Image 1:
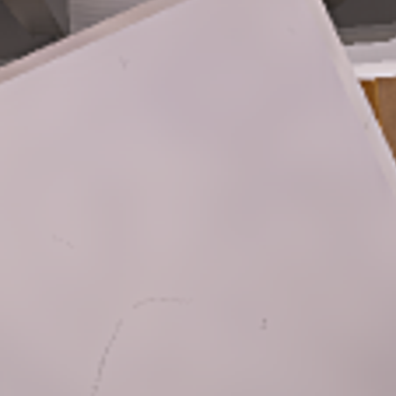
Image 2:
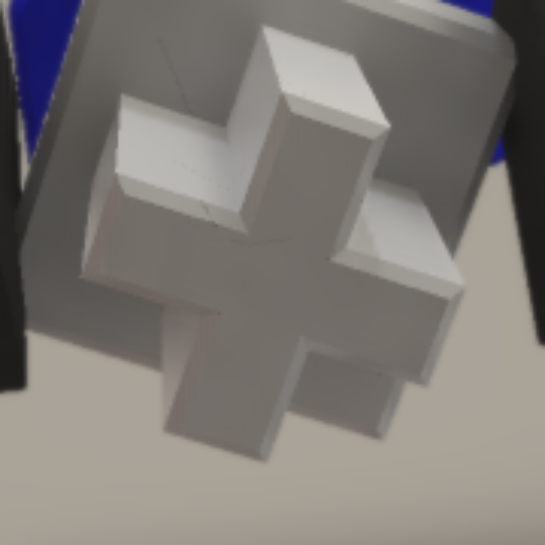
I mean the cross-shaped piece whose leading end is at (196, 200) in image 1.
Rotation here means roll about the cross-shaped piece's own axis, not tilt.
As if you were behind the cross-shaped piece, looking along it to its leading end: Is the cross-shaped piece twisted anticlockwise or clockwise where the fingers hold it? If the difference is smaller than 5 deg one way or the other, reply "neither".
anticlockwise
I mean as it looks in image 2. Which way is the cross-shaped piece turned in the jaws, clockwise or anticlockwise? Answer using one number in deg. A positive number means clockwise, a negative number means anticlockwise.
23
